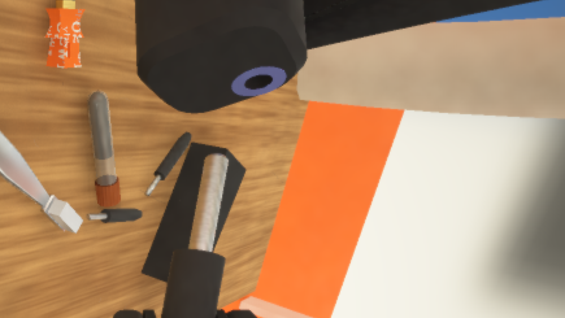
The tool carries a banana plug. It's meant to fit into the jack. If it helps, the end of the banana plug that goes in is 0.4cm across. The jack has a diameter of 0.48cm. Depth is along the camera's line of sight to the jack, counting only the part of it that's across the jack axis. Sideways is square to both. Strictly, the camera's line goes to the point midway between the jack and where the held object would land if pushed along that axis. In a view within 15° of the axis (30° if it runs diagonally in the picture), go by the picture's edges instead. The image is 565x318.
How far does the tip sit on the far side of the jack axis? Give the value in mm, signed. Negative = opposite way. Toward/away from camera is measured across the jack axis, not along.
-3
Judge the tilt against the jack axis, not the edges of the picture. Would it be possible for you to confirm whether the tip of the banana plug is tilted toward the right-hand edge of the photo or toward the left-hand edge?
It is tilted toward the right-hand edge.
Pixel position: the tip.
[217, 156]
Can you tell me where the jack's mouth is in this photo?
[258, 81]
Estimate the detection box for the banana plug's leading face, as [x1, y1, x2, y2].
[209, 153, 225, 159]
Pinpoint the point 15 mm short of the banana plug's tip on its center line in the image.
[202, 239]
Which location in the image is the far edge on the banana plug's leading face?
[217, 159]
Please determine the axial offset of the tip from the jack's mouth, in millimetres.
14
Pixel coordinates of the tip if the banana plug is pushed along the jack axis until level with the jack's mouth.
[213, 81]
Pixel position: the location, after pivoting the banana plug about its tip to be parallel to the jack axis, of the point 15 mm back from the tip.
[221, 239]
